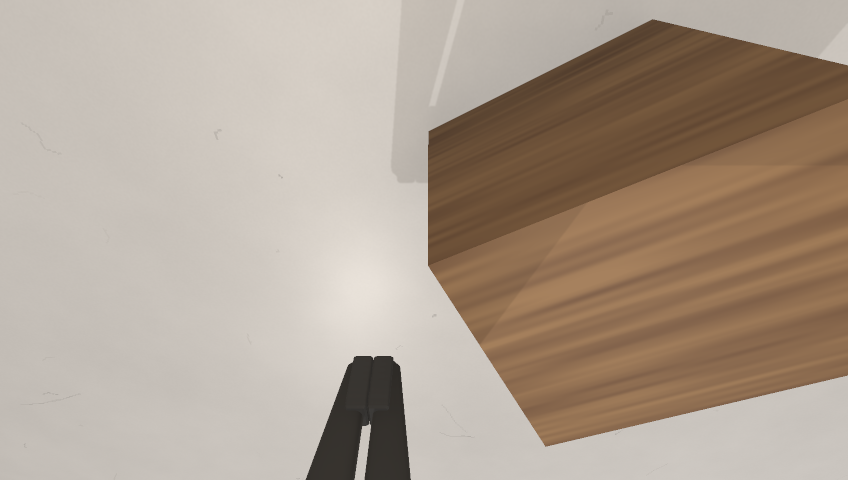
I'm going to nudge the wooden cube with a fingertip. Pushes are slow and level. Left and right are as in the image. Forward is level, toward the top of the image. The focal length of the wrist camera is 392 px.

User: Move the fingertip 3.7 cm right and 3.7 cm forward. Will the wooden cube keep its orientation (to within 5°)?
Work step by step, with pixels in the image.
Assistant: The push goes from (374, 365) to (527, 263).
In the image, it goes mostly right.
The center of mass is at (599, 229). Projected to the push's height, it's at (617, 256).
The push's line passes above the center of mass.
Pushing right, above the center of mass, turns it clockwise.
Answer: No

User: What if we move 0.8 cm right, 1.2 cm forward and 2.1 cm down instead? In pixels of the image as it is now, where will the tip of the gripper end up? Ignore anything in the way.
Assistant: (404, 282)

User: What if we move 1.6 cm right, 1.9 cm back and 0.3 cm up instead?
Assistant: (432, 413)

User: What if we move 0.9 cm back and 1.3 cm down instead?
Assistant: (381, 351)
